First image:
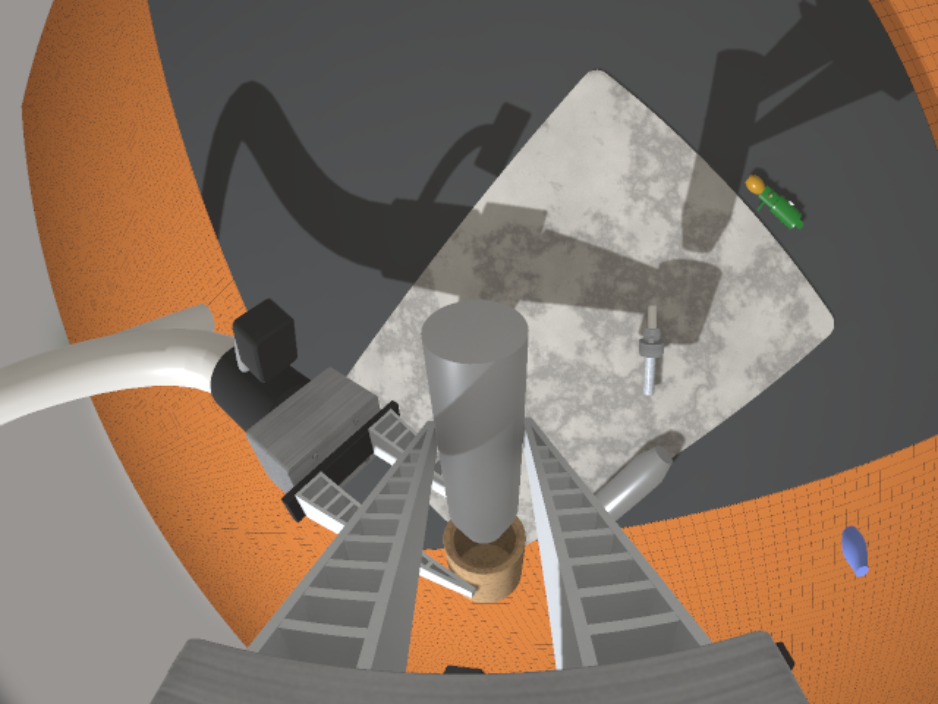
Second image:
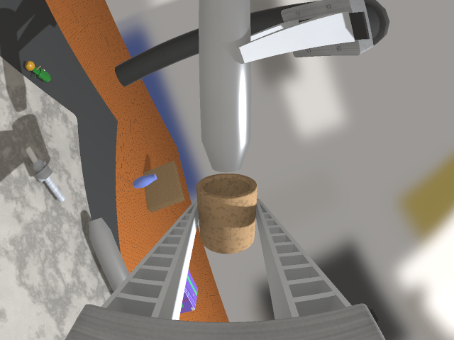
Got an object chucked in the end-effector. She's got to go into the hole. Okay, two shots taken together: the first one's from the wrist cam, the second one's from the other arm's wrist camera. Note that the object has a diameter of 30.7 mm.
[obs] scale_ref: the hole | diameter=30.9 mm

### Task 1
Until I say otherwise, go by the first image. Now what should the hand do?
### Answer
It's lined up and straight, so guide it straight in.
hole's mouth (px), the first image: (484, 537)
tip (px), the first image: (484, 525)
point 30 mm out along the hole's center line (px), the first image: (483, 506)
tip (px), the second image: (226, 167)
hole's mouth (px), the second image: (226, 184)
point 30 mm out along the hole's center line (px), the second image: (226, 140)
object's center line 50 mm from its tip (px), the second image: (225, 87)
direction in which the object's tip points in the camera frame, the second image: [0.01, 0.94, 0.35]
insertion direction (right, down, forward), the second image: [0.01, 0.94, 0.35]
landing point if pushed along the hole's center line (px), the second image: (226, 184)
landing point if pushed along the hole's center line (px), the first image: (484, 537)
